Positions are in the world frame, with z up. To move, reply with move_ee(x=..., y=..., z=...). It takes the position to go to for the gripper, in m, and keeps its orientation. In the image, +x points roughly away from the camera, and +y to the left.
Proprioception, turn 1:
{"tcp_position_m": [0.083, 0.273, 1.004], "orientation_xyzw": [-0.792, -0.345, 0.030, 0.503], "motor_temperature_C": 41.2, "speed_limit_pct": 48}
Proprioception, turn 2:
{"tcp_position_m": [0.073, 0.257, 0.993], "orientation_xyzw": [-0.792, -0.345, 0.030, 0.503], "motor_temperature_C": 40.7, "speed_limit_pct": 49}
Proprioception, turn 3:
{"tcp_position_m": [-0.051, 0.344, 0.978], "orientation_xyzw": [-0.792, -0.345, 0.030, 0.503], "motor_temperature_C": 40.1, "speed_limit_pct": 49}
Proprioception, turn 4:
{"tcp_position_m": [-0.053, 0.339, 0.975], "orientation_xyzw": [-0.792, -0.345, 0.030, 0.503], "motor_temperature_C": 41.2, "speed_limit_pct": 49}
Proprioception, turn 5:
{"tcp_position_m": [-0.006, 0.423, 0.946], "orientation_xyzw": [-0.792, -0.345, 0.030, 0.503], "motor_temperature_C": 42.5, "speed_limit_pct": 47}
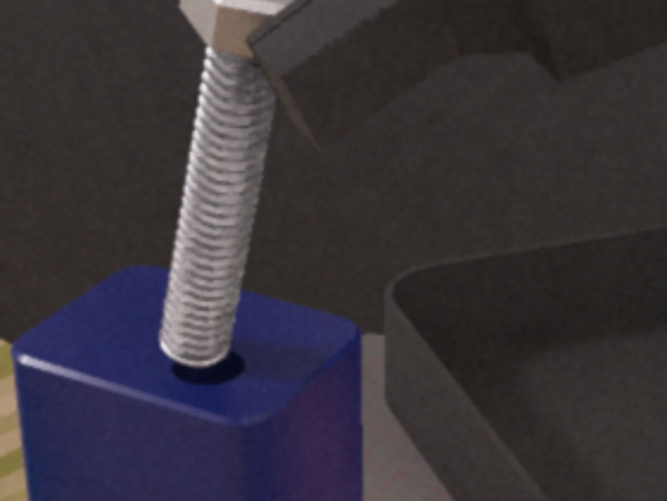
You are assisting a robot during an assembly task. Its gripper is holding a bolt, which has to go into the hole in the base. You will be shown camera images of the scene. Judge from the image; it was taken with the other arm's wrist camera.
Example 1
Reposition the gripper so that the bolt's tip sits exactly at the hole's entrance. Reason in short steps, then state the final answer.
Now at [-0.006, 0.423, 0.946]
Move by [-0.004, -0.003, -0.002]
x: -0.006 - 0.004 = -0.010
y: 0.423 - 0.003 = 0.420
z: 0.946 - 0.002 = 0.944
Answer: move_ee(x=-0.010, y=0.420, z=0.944)

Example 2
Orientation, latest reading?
[-0.792, -0.345, 0.030, 0.503]
